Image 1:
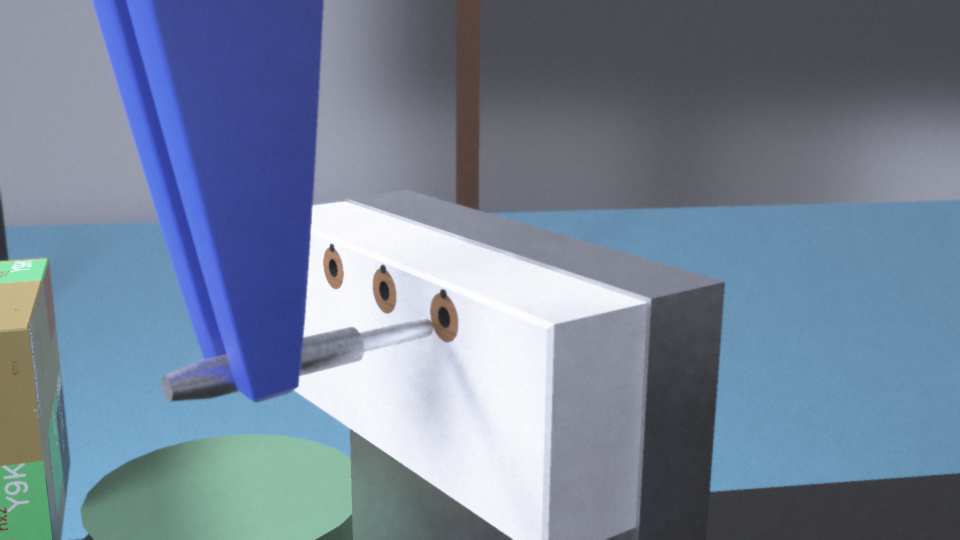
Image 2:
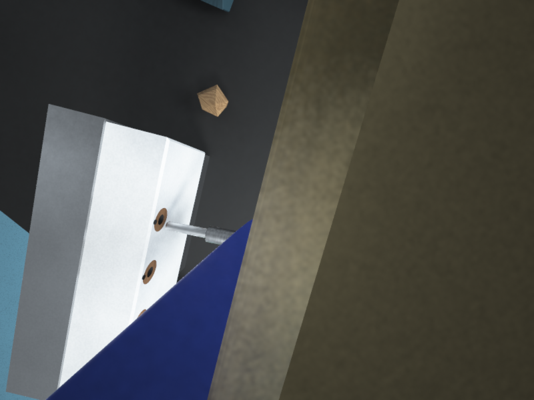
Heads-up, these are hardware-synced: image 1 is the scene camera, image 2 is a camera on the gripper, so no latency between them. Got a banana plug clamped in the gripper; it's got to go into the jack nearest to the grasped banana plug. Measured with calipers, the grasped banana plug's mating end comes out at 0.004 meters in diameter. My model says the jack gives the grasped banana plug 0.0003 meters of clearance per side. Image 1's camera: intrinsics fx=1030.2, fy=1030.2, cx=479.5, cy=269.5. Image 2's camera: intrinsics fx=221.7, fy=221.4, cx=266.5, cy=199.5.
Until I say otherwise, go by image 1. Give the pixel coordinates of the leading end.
(428, 326)

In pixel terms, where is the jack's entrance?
(444, 317)

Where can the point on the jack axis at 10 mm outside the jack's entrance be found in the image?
(402, 326)

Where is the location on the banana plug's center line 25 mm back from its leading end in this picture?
(322, 351)

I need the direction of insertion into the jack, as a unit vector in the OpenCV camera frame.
[0.81, -0.15, 0.57]

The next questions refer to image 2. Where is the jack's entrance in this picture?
(161, 219)

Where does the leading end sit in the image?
(167, 225)

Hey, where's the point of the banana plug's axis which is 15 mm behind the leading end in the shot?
(201, 232)

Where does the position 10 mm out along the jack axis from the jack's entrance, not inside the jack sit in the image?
(184, 225)

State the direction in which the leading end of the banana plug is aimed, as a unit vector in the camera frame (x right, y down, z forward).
[-0.98, -0.20, -0.01]

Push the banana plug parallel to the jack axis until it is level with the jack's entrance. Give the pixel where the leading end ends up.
(162, 224)

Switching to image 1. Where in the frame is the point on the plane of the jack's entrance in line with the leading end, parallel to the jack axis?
(437, 324)

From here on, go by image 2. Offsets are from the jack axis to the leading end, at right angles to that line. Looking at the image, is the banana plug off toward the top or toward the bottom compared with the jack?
It's off toward the bottom of the image.

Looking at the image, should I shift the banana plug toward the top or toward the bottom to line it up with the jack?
Shift it toward the top of the image.

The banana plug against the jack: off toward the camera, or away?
away

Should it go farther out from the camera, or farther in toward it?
Farther in toward the camera, 2.8 mm.

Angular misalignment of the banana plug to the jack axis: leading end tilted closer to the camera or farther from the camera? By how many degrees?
1 deg farther

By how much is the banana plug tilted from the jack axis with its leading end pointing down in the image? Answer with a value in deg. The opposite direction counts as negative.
3

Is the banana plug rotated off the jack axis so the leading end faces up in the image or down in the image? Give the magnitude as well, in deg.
3 deg down
